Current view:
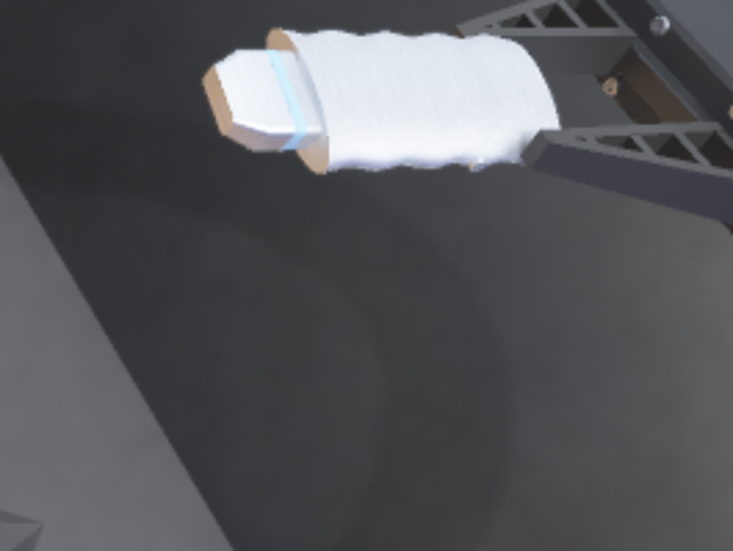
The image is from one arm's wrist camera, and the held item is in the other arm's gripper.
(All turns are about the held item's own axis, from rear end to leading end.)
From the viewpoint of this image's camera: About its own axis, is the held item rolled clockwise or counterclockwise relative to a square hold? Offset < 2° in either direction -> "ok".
clockwise

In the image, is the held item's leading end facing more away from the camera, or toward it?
toward
